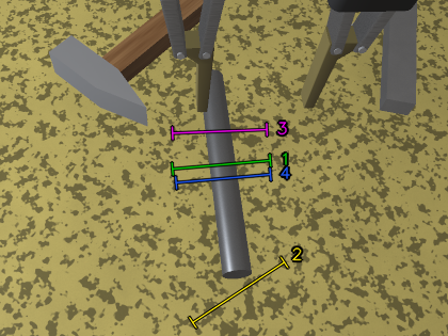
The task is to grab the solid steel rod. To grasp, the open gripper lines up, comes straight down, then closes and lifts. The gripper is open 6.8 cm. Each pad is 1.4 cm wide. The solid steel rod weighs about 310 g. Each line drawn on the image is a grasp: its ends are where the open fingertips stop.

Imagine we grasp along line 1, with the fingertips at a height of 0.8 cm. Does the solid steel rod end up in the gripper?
Yes
